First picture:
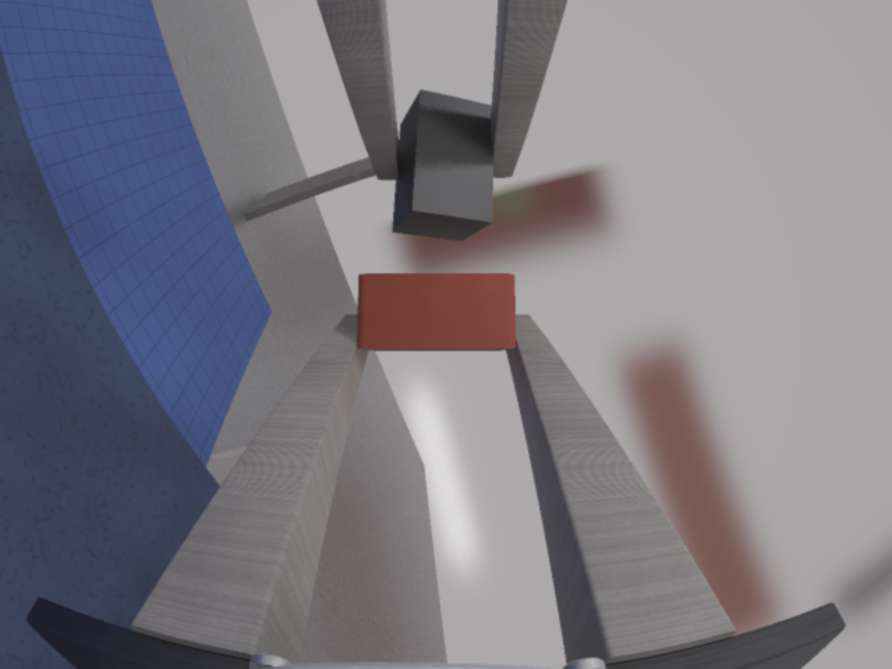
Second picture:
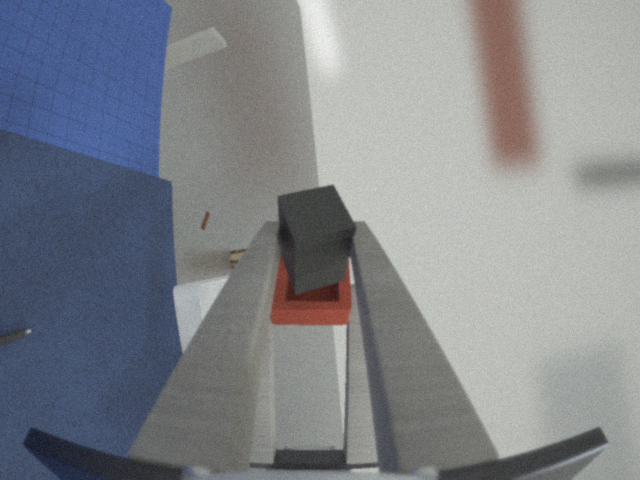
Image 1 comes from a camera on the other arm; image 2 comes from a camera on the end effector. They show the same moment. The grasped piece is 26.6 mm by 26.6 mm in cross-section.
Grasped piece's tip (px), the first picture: [439, 227]
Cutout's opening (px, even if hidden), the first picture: [440, 284]
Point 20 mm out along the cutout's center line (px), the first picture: [440, 227]
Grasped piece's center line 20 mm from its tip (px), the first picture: [442, 173]
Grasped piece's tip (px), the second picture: [311, 266]
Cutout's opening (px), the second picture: [311, 277]
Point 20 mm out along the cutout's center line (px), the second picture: [311, 258]
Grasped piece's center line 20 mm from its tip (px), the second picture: [313, 244]
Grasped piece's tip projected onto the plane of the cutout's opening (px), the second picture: [311, 283]
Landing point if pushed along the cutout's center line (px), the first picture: [439, 282]
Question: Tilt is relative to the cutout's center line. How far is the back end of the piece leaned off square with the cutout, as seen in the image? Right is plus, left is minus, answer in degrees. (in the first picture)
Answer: 2°
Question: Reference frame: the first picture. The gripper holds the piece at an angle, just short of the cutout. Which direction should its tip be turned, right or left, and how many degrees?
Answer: Right, 2 degrees
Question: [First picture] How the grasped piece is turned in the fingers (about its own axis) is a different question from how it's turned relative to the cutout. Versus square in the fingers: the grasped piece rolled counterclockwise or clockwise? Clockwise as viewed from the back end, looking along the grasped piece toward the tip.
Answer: Counterclockwise
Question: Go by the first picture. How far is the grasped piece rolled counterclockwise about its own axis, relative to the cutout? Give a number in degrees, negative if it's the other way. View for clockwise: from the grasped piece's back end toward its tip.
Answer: 19
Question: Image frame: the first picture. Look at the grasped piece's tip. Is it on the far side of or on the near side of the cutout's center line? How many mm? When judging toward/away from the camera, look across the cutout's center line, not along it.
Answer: Near side, 4 mm
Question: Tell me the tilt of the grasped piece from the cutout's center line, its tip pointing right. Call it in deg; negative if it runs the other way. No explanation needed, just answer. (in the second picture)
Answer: -2
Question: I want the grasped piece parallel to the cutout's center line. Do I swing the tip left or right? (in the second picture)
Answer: Right
